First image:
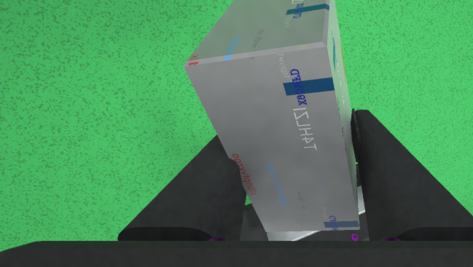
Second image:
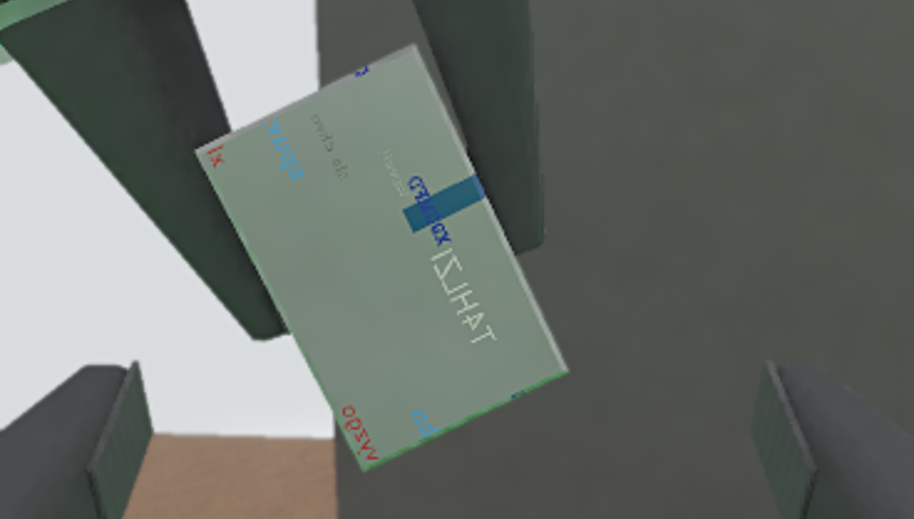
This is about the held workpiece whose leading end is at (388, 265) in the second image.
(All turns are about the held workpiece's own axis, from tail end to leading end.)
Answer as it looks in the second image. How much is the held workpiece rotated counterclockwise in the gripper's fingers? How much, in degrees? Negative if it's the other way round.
+5

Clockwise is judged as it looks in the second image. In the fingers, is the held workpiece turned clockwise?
No
